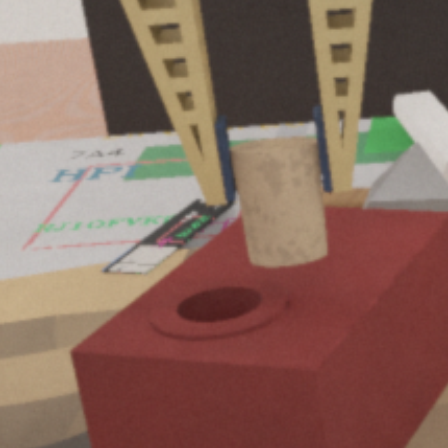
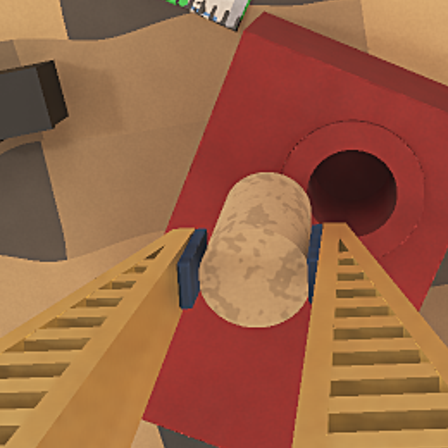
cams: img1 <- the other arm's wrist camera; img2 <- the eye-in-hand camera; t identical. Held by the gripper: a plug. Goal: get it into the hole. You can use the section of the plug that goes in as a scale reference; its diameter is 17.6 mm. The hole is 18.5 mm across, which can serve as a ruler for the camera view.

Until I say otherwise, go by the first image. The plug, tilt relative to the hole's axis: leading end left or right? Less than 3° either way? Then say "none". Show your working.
Leading end at (289, 256)
20 mm back along its center line: (277, 165)
If it were straight, that would be at (276, 168)
The difference has a component of 1.5 px right
At about 4.79 px/mm, that's 1.5 / 4.79 = 0.3 mm
Its rear end leans asin(0.3 / 20) = 1° that way, so its leading end points left
=> none

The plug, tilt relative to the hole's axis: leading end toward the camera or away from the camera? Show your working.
Leading end at (289, 256)
20 mm back along its center line: (277, 165)
If it were straight, that would be at (276, 168)
The difference has a component of 4.1 px away from the camera
At about 1.46 px/mm, that's 4.1 / 1.46 = 2.8 mm
Its rear end leans asin(2.8 / 20) = 8° that way, so its leading end points toward the camera
=> Toward
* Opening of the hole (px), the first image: (219, 304)
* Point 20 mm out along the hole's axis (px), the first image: (205, 218)
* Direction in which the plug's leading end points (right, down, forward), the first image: [0.07, 0.96, 0.28]
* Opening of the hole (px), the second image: (352, 193)
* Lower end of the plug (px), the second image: (267, 211)
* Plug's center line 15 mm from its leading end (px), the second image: (260, 250)
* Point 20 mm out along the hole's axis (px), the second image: (352, 227)
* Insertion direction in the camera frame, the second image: [-0.02, -0.18, 0.98]
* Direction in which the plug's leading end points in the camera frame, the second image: [-0.02, -0.31, 0.95]
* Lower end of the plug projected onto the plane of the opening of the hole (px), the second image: (272, 197)
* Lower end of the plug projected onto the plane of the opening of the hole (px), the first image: (294, 295)

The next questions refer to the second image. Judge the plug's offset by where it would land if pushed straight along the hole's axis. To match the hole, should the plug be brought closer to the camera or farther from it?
Closer
